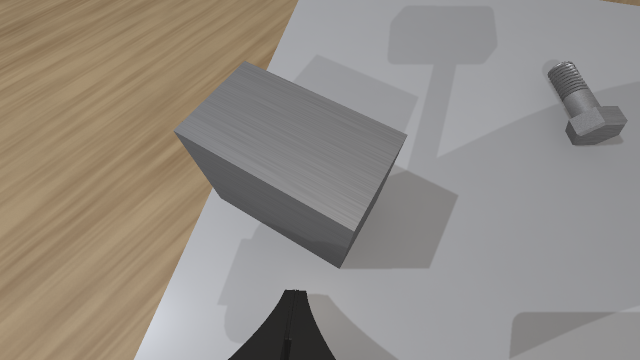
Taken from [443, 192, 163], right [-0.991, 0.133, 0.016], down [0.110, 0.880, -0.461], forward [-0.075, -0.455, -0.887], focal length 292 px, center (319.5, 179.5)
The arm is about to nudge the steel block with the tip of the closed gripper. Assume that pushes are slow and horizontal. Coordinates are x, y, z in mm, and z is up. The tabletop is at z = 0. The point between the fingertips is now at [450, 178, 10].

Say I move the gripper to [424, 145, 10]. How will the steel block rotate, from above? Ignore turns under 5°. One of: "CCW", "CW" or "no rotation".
CCW
